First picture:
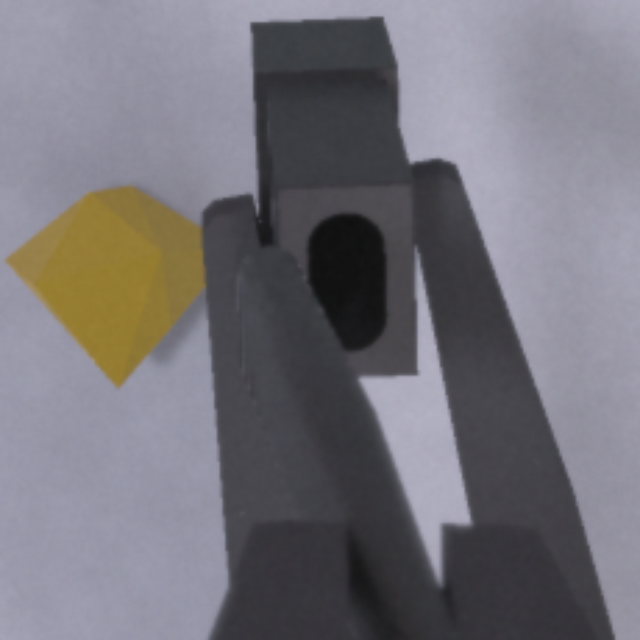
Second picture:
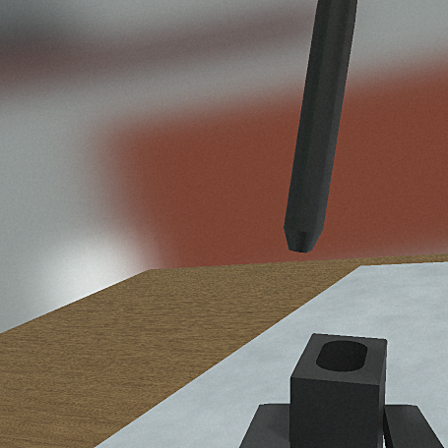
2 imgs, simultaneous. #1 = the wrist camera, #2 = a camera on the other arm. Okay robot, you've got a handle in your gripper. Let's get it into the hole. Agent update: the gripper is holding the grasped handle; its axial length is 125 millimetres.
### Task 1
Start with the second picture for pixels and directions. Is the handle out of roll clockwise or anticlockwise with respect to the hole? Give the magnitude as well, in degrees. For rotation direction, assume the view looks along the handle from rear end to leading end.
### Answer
2 degrees clockwise
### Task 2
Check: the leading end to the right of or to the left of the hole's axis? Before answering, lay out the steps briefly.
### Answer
Leading end at (300, 249), hole at (342, 355)
Gap along the axis ≈ 17.3 mm
Pushed straight in, it lands at (298, 340)
Its miss has a component of 44.0 px to the left
Scale that way ≈ 5.54 px/mm
Offset = 44.0 / 5.54 = 7.9 mm
Answer: left
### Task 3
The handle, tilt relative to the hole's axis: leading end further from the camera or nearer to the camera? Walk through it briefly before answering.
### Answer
If it were straight, the handle would be seen about 78° from end-on
It's seen about 83° from end-on
Its rear end leans 83 - 78 = 5° further from the camera, so its leading end points nearer to the camera
Answer: nearer
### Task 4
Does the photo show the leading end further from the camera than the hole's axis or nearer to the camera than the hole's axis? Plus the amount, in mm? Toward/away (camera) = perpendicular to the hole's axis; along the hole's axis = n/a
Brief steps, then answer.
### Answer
The second picture: leading end at (300, 249), hole at (342, 355)
The first picture: leading end at (264, 302), hole at (347, 283)
Let g be the gap along the axis, d the offset away from the second picture's camera, and s the offset to the right in the second picture
s ≈ -7.9 mm
In the second picture it looks 18.5 mm out along the axis: 0.94 g + 0.35 d + 0.01 s = 18.5
In the first picture it looks 0.7 mm out along the axis: 0.39 g - 0.92 d - 0.02 s = 0.7
Solving: g = 17.3 mm, d = 6.7 mm
Answer: 6.7 mm further
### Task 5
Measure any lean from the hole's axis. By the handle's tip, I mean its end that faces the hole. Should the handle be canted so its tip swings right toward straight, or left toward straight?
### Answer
Right
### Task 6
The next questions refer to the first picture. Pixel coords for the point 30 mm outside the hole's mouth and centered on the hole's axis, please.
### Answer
(368, 414)
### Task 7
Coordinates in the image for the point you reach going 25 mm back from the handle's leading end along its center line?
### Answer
(304, 393)
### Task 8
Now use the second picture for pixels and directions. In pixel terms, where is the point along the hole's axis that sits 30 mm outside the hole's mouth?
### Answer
(347, 185)
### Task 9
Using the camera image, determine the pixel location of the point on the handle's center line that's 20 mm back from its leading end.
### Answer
(317, 140)
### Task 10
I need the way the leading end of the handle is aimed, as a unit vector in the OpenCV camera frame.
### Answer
[-0.15, 0.99, 0.08]
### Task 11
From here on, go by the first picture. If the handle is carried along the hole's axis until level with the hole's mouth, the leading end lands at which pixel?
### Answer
(260, 235)
